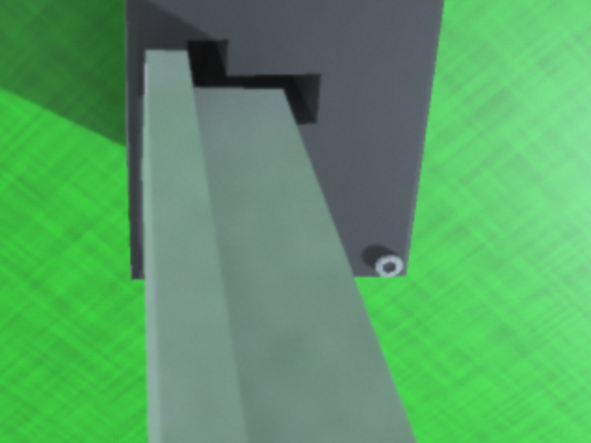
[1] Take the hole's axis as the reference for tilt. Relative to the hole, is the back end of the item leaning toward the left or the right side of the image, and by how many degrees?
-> Toward the left side, 2 degrees
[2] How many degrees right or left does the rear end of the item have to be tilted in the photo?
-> 2° right.
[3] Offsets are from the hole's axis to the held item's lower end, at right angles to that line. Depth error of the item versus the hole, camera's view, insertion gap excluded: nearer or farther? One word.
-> nearer
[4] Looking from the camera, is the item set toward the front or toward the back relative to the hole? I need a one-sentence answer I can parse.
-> It is set toward the front.
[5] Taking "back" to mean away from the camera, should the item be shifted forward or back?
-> back
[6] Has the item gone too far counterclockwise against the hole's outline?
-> No
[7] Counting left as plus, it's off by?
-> 8.2 mm
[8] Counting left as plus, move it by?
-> -8.2 mm
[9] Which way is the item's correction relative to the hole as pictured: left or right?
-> Right
